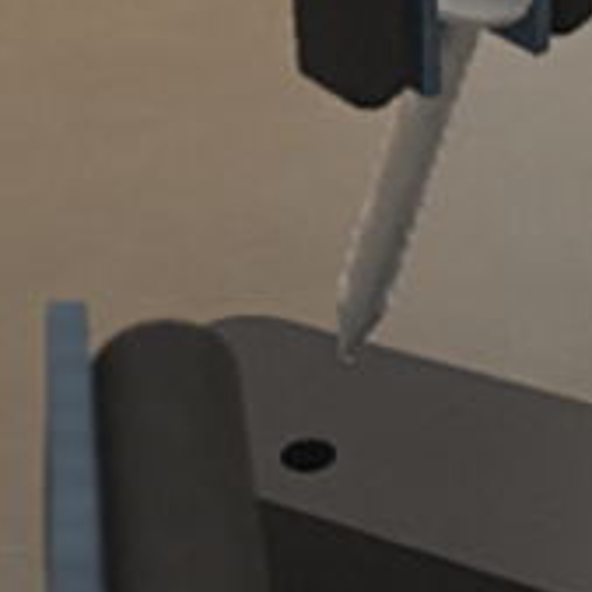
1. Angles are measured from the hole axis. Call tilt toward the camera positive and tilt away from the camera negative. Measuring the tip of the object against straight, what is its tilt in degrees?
-10°
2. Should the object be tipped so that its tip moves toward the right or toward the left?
Its tip should move toward the right.
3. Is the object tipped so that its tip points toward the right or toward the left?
Its tip points toward the left.
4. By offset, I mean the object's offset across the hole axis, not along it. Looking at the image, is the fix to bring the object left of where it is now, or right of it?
The fix is to bring it left.
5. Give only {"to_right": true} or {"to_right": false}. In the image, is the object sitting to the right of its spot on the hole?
{"to_right": true}
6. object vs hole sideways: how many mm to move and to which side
4.8 mm, left
